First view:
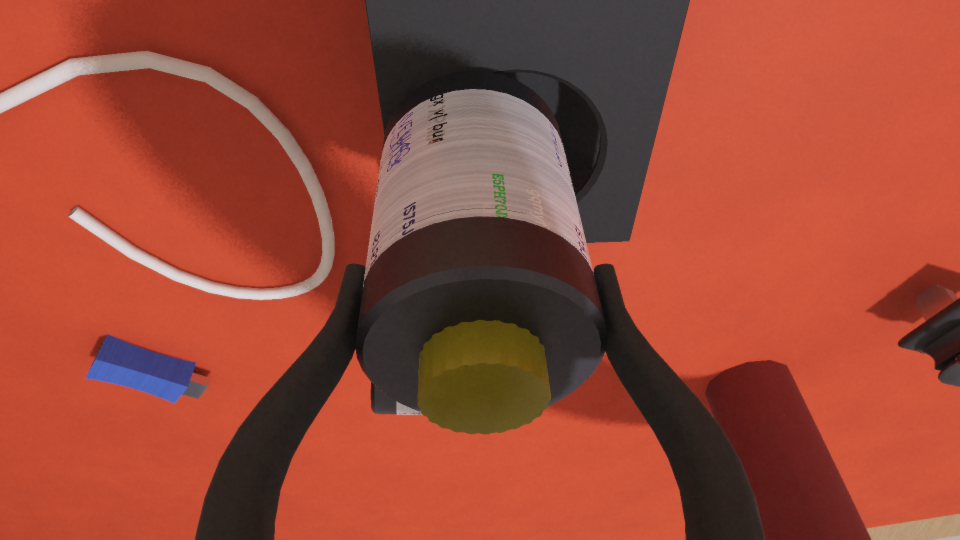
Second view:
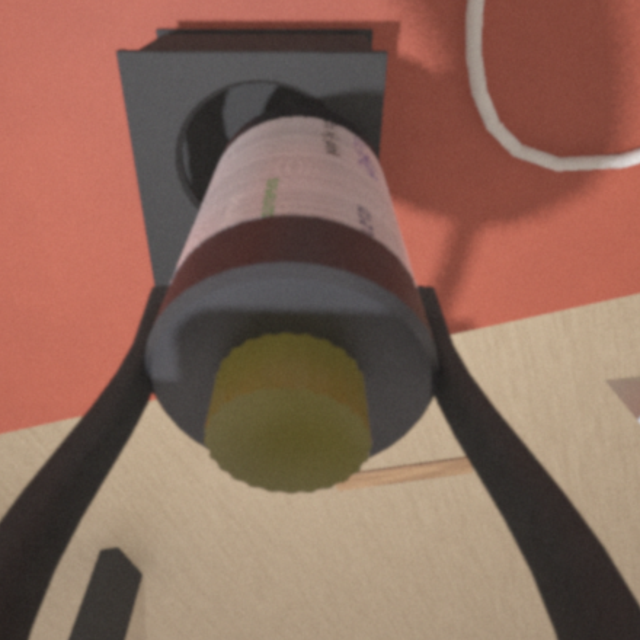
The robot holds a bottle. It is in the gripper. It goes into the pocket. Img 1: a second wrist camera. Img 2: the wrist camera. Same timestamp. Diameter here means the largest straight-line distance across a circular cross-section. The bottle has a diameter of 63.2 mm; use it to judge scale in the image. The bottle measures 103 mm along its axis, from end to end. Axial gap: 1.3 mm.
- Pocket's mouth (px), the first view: [511, 158]
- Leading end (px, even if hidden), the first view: [472, 150]
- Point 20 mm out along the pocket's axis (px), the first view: [516, 193]
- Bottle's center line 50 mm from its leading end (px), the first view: [477, 247]
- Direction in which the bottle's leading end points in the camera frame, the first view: [-0.04, -0.72, 0.69]
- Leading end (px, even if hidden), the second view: [299, 179]
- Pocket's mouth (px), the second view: [263, 166]
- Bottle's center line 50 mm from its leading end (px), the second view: [295, 262]
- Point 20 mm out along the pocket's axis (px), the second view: [257, 191]
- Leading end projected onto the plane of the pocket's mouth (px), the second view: [299, 177]
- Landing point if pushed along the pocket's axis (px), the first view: [472, 148]
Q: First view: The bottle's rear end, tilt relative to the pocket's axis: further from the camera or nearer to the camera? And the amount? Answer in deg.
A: Nearer, 1°
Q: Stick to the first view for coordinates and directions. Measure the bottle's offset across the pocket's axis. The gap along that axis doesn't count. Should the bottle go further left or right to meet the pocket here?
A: right
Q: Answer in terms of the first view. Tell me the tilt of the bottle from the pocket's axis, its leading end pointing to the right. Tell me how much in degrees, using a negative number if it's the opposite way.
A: 1
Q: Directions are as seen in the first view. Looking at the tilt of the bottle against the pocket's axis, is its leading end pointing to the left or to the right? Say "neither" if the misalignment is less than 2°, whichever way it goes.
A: neither
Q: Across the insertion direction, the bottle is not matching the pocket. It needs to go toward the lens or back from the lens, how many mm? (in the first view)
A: Back from the lens, 6 mm.
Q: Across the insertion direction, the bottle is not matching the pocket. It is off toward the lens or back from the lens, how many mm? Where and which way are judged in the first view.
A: Toward the lens, 6 mm.
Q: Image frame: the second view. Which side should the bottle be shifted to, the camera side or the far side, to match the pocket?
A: The camera side, 3 mm.
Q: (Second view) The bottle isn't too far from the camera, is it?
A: Yes, it is.
